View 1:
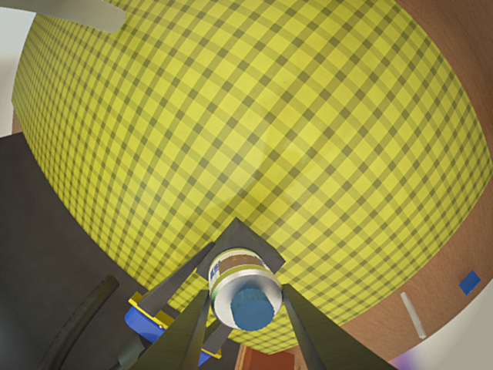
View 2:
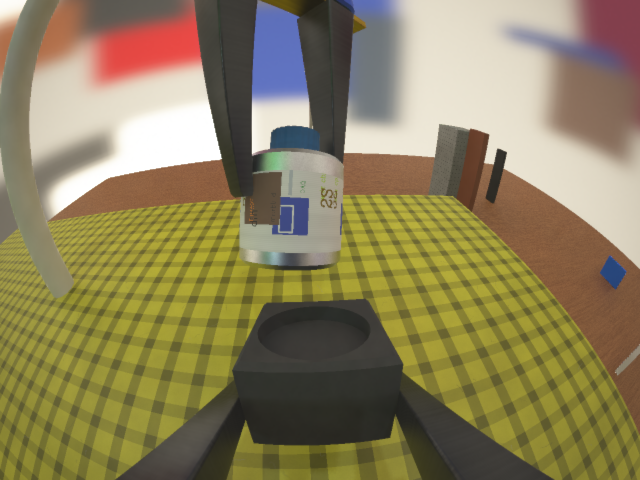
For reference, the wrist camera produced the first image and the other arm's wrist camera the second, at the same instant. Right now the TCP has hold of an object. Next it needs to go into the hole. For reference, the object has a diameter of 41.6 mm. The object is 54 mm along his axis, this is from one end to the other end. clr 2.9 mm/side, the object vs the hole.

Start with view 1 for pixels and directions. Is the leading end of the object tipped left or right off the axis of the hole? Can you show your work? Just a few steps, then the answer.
Leading end at (236, 273)
50 mm back along its center line: (252, 312)
If it were straight, that would be at (242, 313)
The difference has a component of 10.5 px right
At about 1.99 px/mm, that's 10.5 / 1.99 = 5.3 mm
Its tail end leans asin(5.3 / 50) = 6° that way, so its leading end points left
So: left

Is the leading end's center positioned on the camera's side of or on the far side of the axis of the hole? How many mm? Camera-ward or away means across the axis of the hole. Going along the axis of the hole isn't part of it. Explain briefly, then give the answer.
View 1: leading end at (236, 273), hole at (238, 271)
View 2: leading end at (289, 262), hole at (313, 328)
Let g be the gap along the axis, d the offset away from view 1's camera, and s the offset to the right in view 1
s ≈ -1.5 mm
In view 1 it looks 1.8 mm out along the axis: 0.42 g + 0.91 d + 0.01 s = 1.8
In view 2 it looks 27.4 mm out along the axis: 0.88 g - 0.33 d + 0.33 s = 27.4
Solving: g = 27.7 mm, d = -10.8 mm
So: camera's side, 10.8 mm

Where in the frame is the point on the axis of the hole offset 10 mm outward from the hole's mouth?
(239, 275)

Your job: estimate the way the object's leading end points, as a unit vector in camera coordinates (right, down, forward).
[-0.21, 0.02, 0.98]

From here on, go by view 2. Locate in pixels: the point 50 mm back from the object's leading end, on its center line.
(294, 143)

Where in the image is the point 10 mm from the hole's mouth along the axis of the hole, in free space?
(312, 306)

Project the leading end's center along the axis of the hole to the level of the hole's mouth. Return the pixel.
(293, 322)

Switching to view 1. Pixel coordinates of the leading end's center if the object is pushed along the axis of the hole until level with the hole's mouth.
(235, 260)

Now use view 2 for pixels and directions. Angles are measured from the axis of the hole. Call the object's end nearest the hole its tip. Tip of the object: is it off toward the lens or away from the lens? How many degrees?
Toward the lens, 4°
